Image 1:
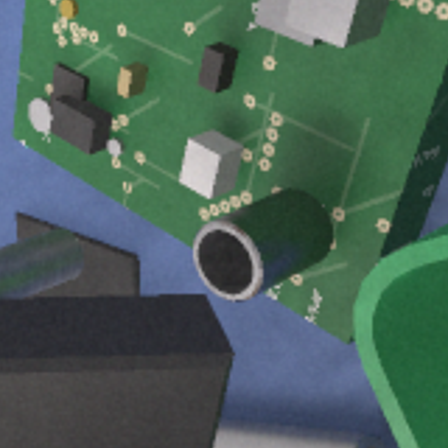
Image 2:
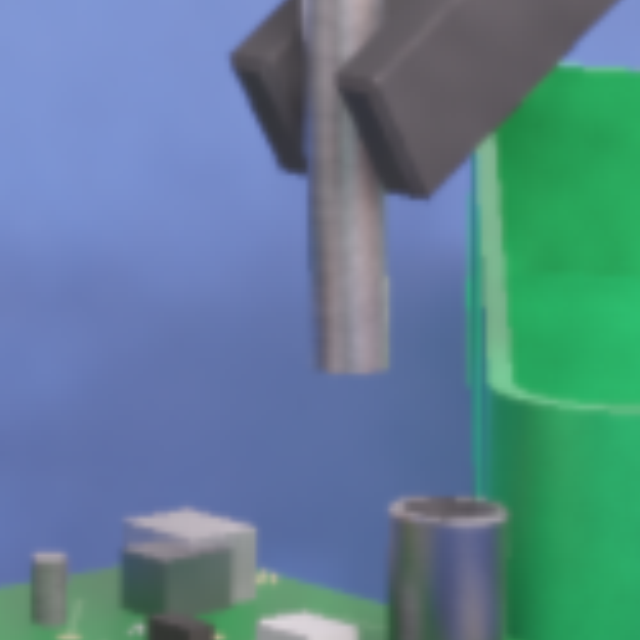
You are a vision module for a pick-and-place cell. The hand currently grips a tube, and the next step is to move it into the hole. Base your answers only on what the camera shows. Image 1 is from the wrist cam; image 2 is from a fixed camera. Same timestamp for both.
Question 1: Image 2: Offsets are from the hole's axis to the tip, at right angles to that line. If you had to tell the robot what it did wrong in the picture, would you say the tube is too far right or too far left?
I'd say it's too far left.
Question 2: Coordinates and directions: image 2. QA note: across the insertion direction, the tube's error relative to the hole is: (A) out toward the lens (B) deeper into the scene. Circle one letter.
A
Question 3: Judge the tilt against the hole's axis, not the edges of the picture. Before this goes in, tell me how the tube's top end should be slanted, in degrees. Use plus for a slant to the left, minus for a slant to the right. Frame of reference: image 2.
-2°
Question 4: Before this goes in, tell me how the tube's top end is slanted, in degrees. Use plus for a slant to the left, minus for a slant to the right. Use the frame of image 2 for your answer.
+2°
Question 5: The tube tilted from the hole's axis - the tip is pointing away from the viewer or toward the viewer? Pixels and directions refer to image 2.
toward
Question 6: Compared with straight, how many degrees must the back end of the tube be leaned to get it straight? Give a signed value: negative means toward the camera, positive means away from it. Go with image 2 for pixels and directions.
-3°
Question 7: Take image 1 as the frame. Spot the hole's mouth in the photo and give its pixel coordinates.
(224, 262)
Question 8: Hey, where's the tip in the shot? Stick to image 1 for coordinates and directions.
(64, 253)
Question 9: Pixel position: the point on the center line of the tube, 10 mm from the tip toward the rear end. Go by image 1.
(13, 272)
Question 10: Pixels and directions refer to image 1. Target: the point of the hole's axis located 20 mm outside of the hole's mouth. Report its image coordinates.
(126, 310)
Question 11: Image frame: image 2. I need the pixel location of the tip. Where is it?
(350, 367)
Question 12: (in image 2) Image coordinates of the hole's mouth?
(449, 508)
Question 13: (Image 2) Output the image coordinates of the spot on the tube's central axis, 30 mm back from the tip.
(343, 65)
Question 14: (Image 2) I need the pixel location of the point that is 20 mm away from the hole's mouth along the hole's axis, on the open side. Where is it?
(454, 317)
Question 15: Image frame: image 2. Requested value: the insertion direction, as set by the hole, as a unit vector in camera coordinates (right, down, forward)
[-0.08, 0.95, 0.29]
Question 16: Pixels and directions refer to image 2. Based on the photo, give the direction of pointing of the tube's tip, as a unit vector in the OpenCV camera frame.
[-0.02, 0.97, 0.25]
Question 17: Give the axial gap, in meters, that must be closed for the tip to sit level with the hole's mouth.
0.0166 m
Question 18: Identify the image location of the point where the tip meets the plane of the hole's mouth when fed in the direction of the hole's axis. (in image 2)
(346, 530)
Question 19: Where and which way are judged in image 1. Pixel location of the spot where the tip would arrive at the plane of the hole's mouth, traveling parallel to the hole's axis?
(144, 219)
